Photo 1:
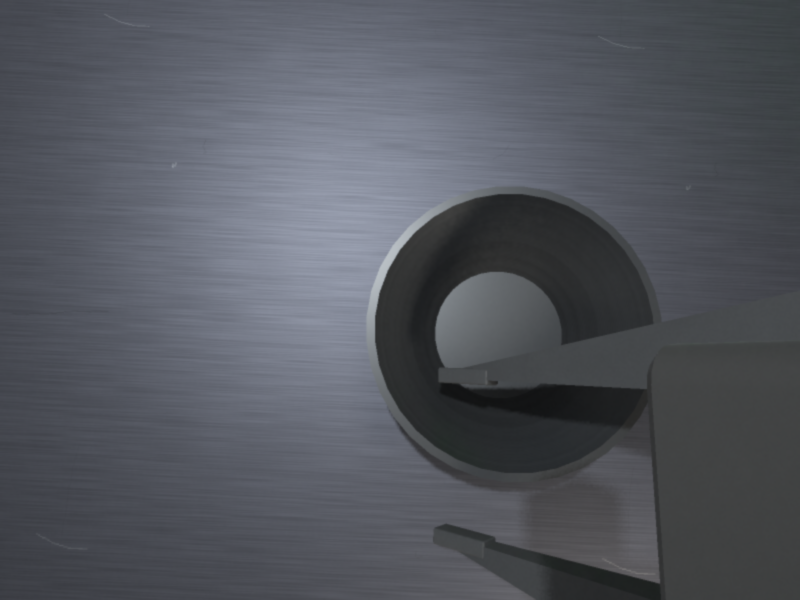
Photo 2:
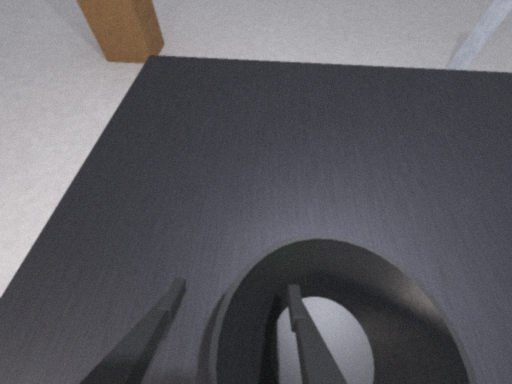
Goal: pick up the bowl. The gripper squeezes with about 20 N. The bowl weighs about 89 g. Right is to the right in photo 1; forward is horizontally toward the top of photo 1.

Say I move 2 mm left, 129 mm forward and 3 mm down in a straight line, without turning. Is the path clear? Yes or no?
No
